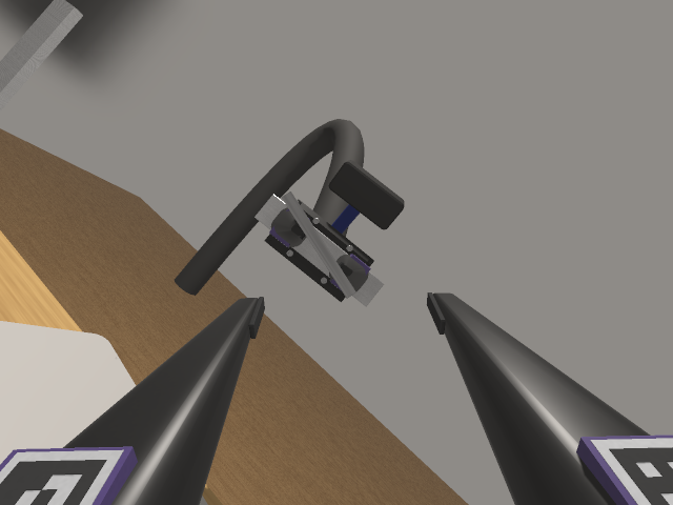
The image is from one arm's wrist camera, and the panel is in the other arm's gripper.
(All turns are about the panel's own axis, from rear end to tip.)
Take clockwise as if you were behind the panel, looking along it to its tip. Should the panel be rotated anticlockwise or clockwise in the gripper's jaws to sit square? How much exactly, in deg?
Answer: Clockwise, 18.1°
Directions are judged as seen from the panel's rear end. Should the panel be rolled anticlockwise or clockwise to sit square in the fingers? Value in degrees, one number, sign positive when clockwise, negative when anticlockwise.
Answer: 18.1
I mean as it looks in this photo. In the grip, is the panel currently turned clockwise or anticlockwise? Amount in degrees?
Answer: Clockwise, 18.1°
